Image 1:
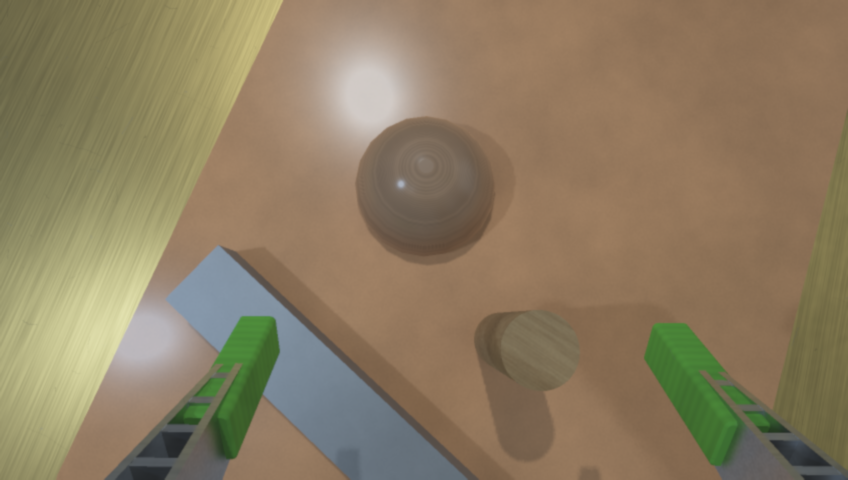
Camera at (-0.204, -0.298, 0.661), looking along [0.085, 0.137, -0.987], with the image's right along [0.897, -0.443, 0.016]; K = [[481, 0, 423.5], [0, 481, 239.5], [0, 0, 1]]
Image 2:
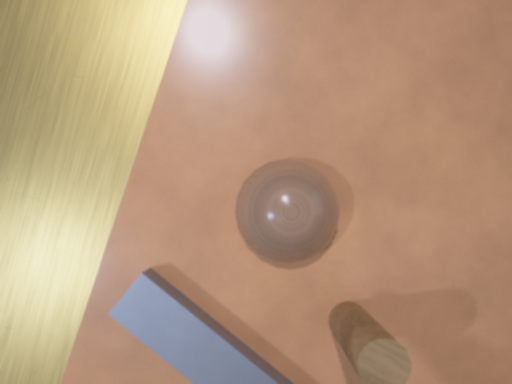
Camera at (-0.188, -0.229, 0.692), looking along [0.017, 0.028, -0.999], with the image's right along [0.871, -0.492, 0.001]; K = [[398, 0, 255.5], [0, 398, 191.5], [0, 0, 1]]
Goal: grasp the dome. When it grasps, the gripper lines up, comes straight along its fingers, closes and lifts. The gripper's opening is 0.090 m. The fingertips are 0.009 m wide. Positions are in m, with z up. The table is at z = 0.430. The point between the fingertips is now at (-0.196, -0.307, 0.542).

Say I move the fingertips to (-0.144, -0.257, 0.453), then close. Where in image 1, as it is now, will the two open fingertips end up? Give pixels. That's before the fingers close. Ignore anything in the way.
(395, 173) and (595, 177)

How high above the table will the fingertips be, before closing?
0.023 m

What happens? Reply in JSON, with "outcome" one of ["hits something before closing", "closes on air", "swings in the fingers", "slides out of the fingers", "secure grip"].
{"outcome": "hits something before closing"}
